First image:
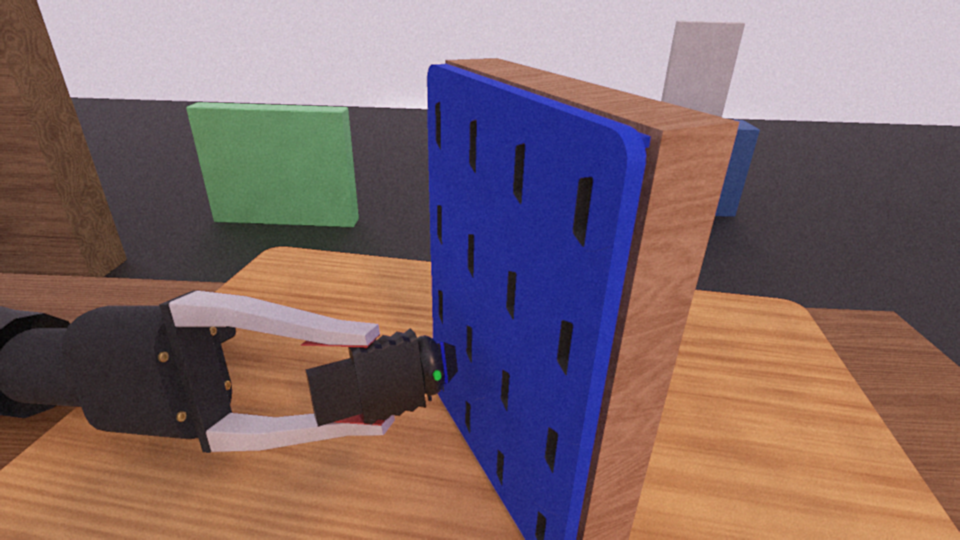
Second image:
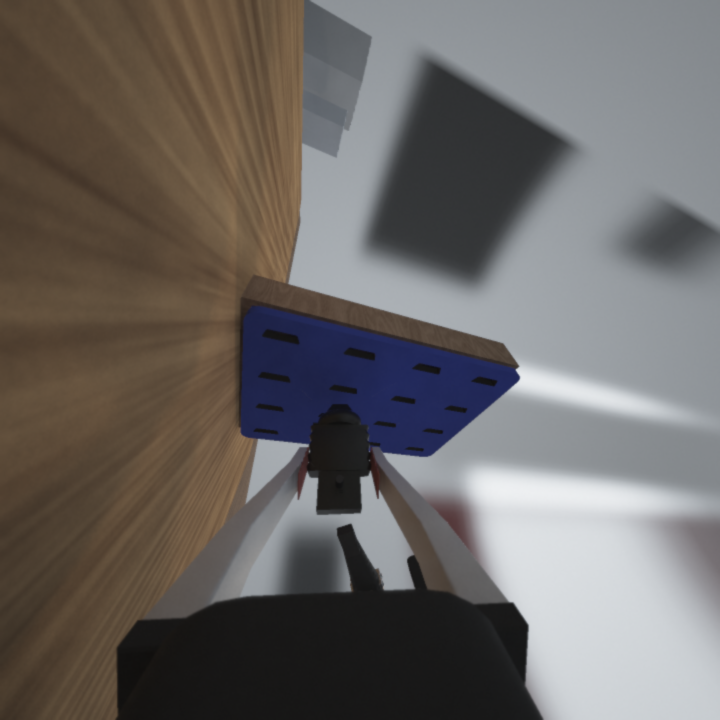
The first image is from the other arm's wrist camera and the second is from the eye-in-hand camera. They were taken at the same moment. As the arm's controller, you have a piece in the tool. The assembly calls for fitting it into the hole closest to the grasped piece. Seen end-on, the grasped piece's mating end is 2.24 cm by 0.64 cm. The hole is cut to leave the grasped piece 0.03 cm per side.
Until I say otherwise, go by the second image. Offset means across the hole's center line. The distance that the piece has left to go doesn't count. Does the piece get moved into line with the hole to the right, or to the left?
right

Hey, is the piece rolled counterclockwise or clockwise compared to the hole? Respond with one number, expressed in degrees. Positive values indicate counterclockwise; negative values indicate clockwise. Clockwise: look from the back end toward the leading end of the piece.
15

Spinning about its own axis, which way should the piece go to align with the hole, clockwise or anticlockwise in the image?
It should go clockwise.

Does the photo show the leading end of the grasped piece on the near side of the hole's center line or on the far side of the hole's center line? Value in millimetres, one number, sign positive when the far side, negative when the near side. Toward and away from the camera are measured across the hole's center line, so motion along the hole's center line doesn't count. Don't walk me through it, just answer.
6.0

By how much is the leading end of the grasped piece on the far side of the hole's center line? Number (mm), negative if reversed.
6.0

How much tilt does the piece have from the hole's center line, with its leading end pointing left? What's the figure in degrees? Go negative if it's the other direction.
0
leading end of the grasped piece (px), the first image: [455, 357]
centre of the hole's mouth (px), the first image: [469, 342]
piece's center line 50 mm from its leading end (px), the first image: [358, 384]
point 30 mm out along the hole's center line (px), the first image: [415, 357]
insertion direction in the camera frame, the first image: [0.90, -0.20, 0.39]
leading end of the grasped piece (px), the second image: [339, 405]
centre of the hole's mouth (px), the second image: [344, 389]
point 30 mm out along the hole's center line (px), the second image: [344, 423]
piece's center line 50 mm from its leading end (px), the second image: [339, 472]
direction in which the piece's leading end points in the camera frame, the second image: [-0.05, -0.70, 0.71]
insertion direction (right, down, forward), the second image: [-0.05, -0.70, 0.71]
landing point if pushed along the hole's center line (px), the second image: [340, 394]
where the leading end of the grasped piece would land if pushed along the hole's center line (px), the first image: [474, 352]
